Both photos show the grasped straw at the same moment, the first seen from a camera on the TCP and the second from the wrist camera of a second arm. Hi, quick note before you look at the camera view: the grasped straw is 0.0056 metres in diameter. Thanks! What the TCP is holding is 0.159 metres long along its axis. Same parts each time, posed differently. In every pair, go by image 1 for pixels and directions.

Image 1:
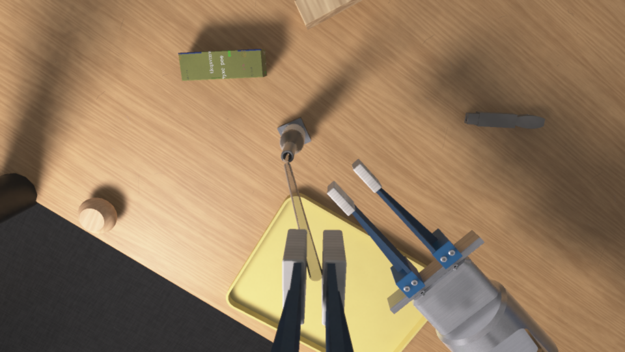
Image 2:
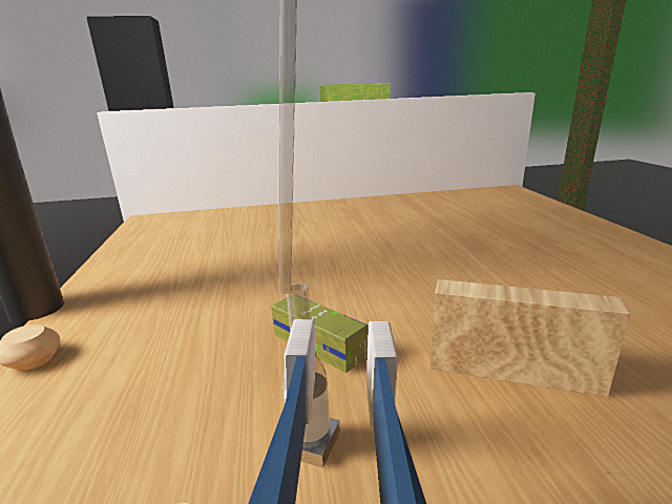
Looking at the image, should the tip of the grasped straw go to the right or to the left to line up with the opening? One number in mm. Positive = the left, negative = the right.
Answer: +2.2

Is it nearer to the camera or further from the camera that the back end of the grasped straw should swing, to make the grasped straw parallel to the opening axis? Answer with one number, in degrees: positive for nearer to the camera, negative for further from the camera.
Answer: -3
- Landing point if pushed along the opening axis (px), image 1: [287, 165]

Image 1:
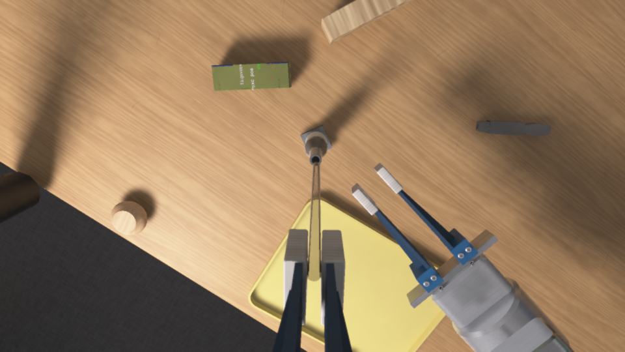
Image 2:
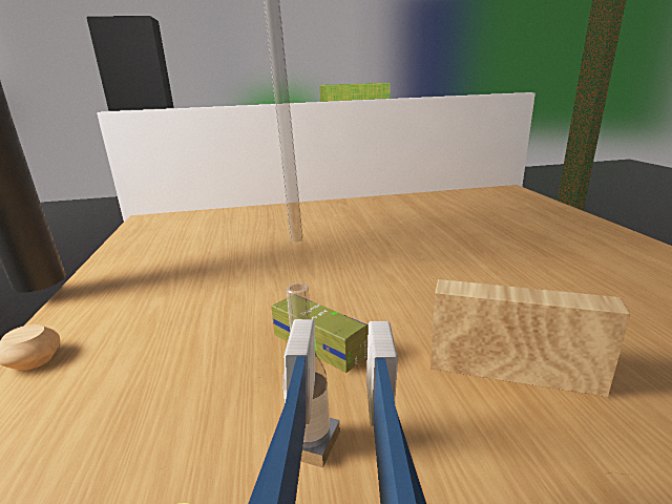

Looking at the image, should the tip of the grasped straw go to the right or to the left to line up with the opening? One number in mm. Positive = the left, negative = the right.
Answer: +0.9

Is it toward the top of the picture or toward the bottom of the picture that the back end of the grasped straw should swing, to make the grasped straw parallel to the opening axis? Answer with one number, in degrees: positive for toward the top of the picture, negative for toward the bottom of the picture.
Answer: +2
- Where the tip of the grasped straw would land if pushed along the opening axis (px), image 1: [316, 158]

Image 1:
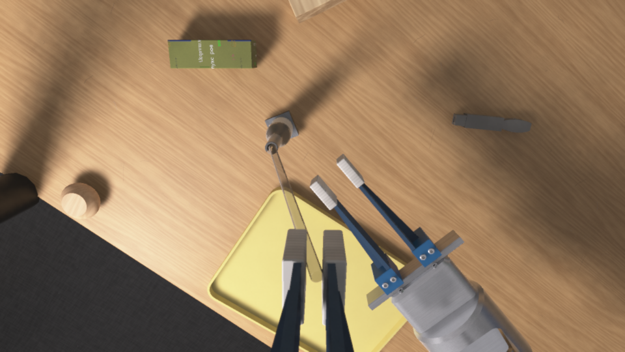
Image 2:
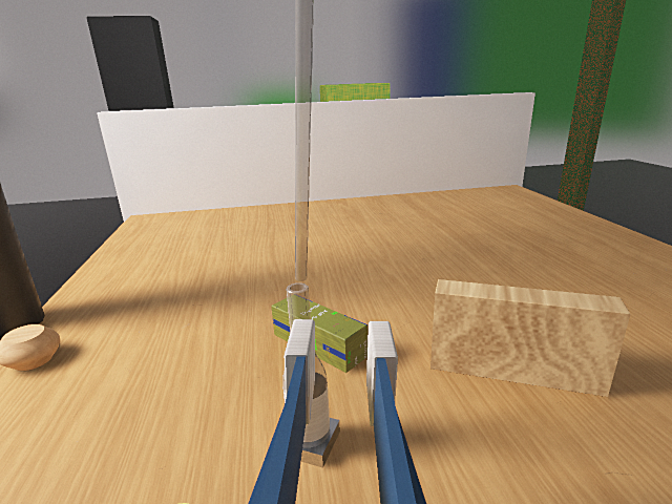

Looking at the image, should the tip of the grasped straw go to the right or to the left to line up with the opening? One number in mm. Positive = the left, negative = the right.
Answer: +1.3

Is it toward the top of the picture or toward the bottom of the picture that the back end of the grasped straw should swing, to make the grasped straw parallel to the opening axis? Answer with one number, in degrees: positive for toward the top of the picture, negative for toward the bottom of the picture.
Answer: +6
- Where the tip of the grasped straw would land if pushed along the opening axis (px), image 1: [273, 146]

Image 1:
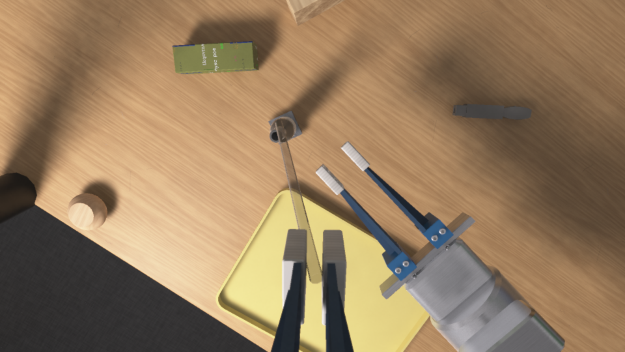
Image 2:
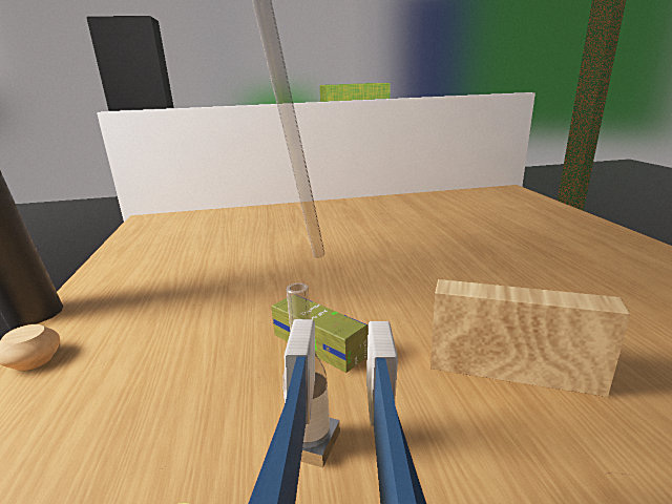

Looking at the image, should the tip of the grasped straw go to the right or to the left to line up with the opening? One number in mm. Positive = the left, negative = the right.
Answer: +4.0

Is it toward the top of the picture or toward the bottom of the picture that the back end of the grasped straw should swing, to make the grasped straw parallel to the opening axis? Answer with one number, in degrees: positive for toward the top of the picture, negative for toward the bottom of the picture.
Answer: +19
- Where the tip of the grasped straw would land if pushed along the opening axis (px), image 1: [280, 122]

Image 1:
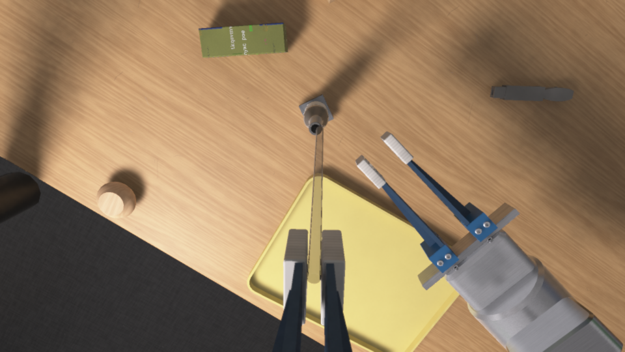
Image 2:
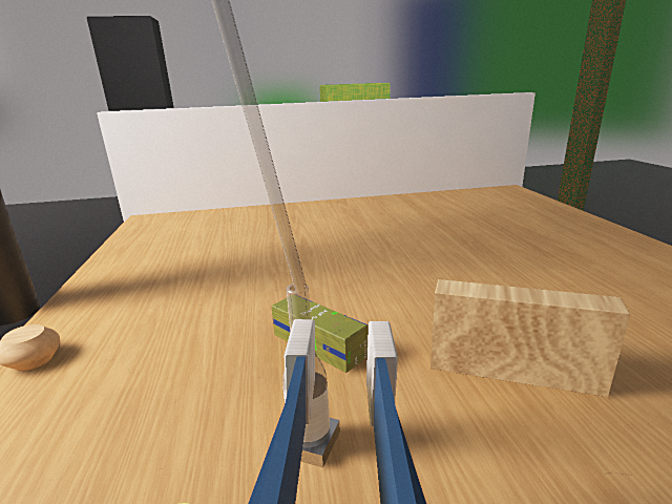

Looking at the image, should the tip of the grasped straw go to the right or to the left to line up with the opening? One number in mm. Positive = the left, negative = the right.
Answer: +3.4

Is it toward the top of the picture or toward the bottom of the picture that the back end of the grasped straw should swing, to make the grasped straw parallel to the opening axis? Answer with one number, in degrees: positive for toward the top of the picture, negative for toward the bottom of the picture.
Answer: +11
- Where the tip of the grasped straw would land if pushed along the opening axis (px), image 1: [319, 129]
